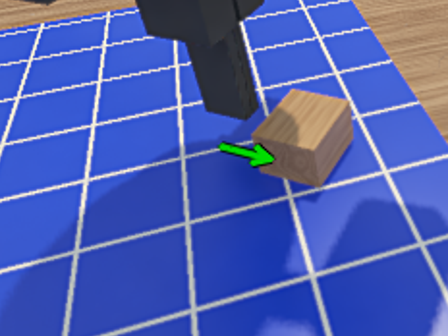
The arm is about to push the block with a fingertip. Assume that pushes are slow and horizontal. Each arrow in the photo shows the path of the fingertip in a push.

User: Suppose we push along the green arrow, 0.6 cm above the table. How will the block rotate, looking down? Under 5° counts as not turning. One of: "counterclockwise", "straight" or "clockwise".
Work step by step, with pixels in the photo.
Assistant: The push goes from (222, 146) to (270, 159).
In the photo, it goes mostly right.
The center of mass is at (305, 136). Projected to the push's height, it's at (306, 142).
The push's line passes below the center of mass.
Pushing right, below the center of mass, turns it counterclockwise.
Answer: counterclockwise
